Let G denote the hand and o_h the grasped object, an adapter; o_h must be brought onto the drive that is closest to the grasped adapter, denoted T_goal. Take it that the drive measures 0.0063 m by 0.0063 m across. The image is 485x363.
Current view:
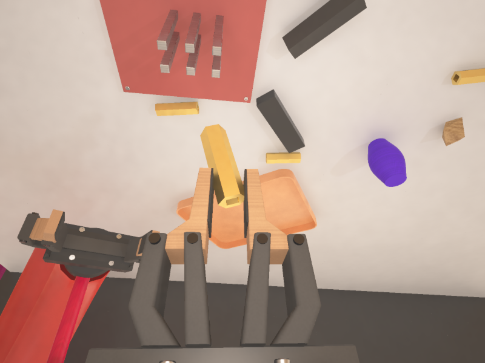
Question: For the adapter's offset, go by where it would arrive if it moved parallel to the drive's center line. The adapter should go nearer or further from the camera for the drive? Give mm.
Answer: Further, 1.7 mm.

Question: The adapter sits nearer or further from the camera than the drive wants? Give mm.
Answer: Nearer, 1.7 mm.

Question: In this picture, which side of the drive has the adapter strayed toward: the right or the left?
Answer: It has strayed toward the right.

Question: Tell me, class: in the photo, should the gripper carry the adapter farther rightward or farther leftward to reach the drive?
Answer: It should carry it farther leftward.

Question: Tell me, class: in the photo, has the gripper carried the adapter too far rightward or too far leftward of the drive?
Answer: It has carried it too far rightward.

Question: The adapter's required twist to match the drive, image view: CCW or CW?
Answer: CW

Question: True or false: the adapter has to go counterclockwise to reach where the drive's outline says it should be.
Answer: False.

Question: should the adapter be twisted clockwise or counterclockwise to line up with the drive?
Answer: clockwise

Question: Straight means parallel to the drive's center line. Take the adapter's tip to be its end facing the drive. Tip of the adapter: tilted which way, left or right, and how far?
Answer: 16.1° to the left

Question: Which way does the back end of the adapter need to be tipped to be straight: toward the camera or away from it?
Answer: The back end needs to be tipped toward the camera.

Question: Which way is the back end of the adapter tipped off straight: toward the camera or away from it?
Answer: The back end is tipped away from the camera.

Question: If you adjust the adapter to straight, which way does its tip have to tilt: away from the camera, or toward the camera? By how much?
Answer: Away from the camera, 8.0 degrees
